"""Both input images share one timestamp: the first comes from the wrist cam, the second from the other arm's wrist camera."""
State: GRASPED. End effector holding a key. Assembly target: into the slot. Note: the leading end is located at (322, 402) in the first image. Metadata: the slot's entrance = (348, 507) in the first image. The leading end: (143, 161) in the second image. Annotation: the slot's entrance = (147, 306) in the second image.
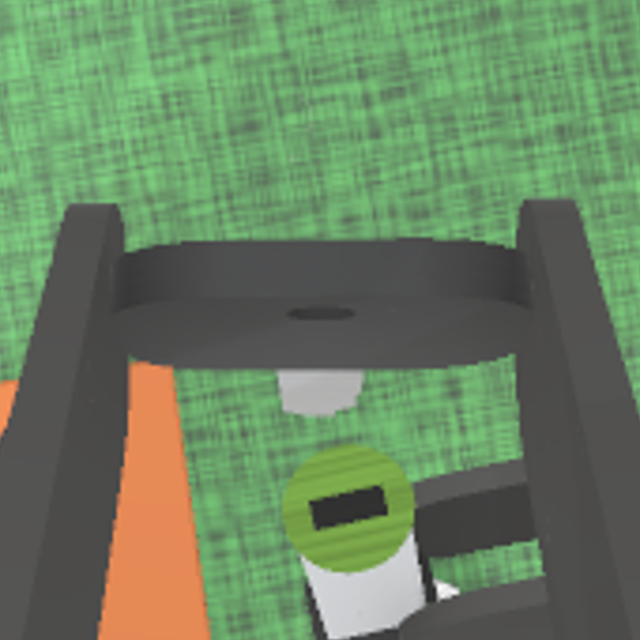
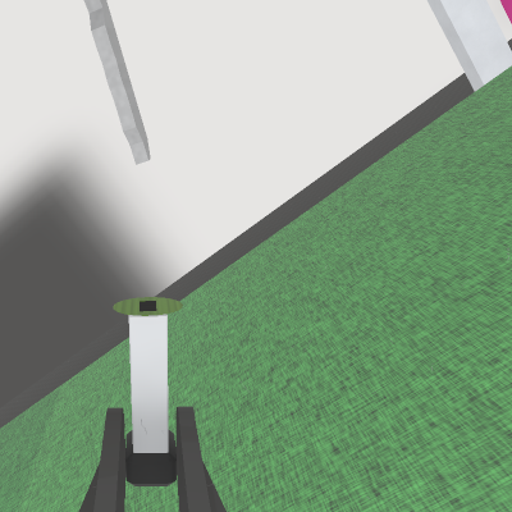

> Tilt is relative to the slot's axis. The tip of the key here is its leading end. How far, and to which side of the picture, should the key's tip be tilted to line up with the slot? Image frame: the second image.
16° to the left
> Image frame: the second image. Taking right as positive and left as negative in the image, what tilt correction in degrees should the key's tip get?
-16°
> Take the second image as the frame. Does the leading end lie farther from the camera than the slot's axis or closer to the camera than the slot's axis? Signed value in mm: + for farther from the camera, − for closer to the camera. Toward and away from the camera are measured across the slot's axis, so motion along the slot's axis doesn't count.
0
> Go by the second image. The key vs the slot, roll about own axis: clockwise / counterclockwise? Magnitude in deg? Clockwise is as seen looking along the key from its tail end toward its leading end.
12° clockwise
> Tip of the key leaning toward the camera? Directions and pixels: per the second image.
No
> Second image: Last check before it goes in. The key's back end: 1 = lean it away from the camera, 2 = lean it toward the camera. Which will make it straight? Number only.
1
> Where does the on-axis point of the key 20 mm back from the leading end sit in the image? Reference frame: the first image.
(321, 360)
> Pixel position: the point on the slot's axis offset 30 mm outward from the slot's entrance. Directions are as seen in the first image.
(311, 367)
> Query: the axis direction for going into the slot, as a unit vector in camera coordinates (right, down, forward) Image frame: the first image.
[0.13, 0.56, 0.82]
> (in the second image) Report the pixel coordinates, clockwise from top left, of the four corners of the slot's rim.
(139, 301), (155, 300), (156, 311), (139, 311)
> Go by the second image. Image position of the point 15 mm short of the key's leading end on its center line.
(113, 62)
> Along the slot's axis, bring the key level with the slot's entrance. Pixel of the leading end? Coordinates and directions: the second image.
(146, 306)
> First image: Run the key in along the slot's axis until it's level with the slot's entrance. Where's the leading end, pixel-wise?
(350, 510)
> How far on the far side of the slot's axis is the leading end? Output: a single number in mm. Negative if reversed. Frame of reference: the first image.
0
